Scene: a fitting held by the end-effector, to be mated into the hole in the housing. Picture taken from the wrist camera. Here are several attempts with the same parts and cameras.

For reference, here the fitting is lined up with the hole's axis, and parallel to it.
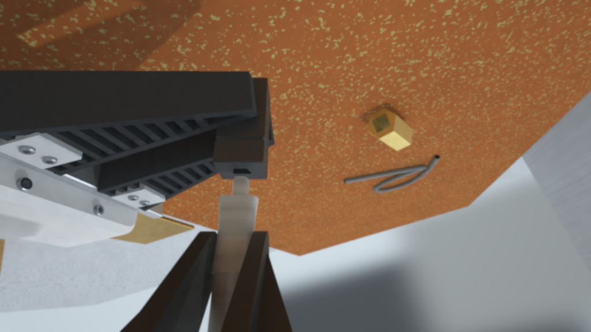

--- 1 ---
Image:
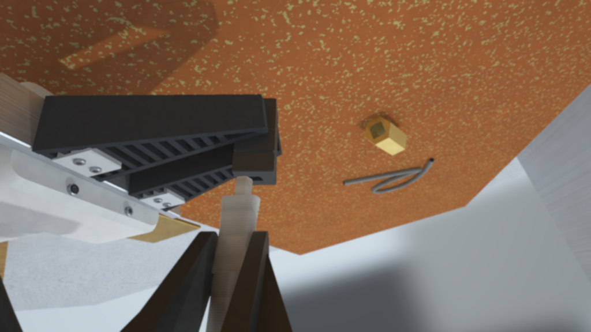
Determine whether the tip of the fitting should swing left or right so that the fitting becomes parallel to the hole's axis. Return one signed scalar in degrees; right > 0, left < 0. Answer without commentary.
-1.9
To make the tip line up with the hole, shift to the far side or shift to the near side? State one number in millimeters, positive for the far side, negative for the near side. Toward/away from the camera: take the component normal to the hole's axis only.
+20.8
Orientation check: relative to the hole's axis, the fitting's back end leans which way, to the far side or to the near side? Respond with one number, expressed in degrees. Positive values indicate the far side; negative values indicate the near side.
+1.0
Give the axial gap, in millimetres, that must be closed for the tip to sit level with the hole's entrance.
9.0 mm

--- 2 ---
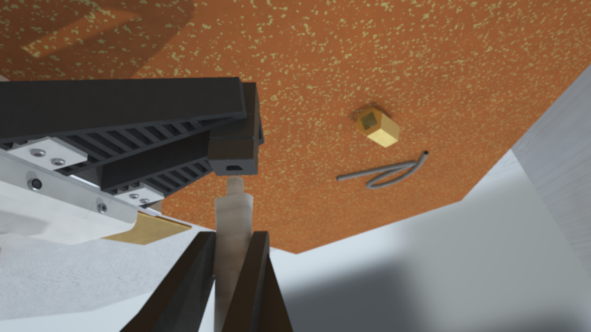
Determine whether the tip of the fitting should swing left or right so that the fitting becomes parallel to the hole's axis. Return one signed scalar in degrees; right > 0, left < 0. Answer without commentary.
+3.1
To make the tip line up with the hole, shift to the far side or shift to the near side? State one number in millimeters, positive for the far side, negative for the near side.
+10.0
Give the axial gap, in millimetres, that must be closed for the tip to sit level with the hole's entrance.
8.8 mm

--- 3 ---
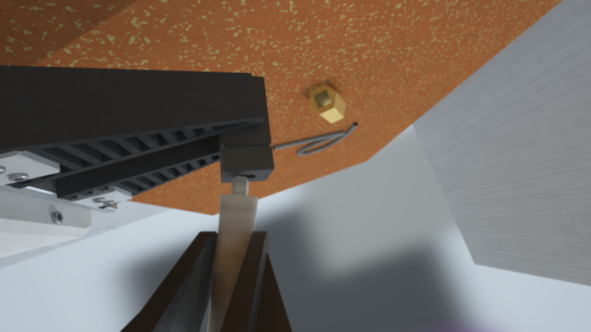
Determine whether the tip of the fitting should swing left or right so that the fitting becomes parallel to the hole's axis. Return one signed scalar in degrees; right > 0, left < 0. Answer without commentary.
-8.4
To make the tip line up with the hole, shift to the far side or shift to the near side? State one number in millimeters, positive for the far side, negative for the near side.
+1.0
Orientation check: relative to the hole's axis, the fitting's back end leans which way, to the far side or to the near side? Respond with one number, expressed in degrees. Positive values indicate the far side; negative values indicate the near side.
-8.7
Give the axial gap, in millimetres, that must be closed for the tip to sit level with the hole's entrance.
0.6 mm

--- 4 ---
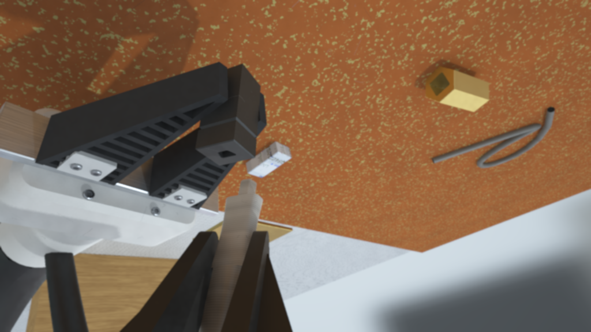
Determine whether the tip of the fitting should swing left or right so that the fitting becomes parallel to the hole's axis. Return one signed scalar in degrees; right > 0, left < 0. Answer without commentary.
-5.3
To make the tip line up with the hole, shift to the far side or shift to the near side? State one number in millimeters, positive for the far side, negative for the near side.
+2.2
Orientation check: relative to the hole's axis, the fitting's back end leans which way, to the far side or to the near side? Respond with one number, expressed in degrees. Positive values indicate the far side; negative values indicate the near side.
-8.0
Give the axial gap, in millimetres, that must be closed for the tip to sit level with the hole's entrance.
11.7 mm

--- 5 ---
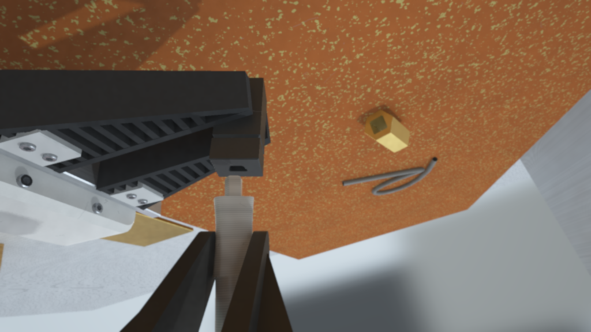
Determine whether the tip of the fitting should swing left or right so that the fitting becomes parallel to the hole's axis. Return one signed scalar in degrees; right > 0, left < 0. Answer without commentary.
+5.5
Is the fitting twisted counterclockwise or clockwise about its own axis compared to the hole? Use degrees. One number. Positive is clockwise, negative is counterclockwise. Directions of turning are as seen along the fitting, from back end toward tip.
+17.5
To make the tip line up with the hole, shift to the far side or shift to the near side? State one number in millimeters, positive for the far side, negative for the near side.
+4.2
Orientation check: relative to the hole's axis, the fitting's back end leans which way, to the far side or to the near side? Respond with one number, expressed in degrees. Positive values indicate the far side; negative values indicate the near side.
+7.0
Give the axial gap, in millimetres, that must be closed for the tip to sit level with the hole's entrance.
5.4 mm

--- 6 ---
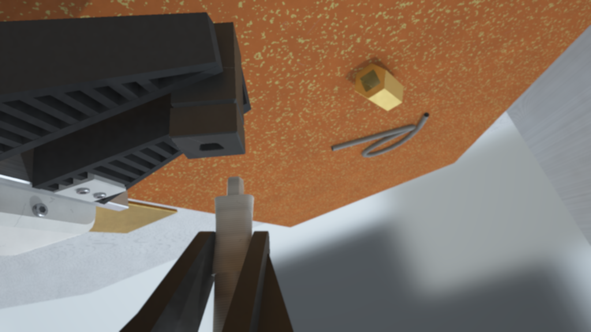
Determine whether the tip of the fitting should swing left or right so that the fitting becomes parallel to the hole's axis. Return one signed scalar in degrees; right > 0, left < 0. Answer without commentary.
-2.3
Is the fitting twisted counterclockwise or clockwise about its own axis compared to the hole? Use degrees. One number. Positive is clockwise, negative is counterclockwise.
-0.4
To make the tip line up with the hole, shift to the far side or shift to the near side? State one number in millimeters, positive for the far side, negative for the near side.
-26.3
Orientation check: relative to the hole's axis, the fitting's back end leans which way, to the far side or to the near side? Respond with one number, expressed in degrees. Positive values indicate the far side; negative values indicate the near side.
-5.3
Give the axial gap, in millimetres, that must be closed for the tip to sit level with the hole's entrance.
0.3 mm

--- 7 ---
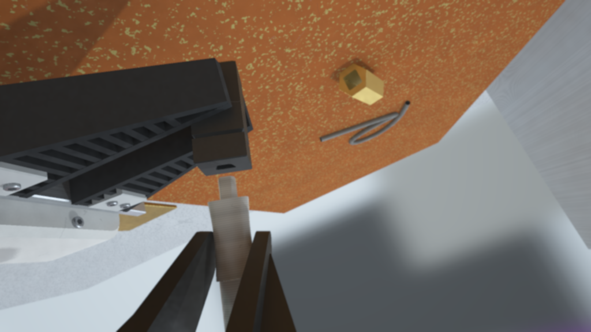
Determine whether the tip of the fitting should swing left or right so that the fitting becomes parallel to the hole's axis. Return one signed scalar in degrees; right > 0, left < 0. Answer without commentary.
+1.1
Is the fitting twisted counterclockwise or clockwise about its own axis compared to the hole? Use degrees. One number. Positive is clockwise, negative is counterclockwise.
-0.7
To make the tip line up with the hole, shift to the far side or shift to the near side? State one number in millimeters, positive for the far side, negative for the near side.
+1.4
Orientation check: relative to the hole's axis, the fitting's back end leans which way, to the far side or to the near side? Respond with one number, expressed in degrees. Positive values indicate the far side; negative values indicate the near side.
+7.1
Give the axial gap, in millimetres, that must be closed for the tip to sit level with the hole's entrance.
4.2 mm
